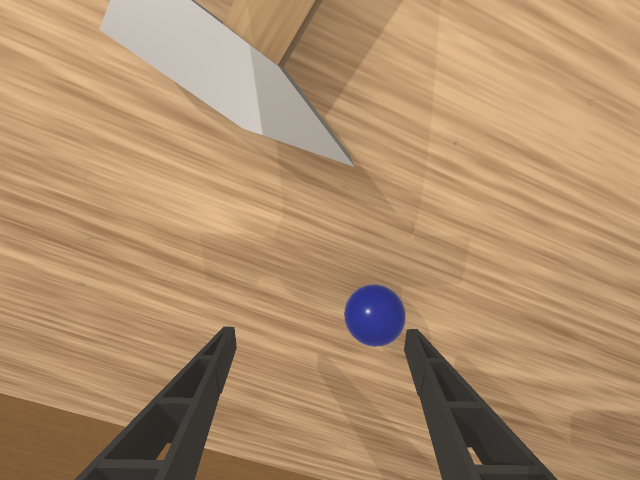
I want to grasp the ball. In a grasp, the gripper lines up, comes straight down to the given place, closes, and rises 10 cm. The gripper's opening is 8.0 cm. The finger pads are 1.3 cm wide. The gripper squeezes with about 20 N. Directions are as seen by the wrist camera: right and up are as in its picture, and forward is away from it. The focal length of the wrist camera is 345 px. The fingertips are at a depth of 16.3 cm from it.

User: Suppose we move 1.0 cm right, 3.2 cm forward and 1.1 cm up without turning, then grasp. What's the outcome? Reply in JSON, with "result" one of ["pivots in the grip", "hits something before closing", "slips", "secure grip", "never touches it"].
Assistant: {"result": "secure grip"}
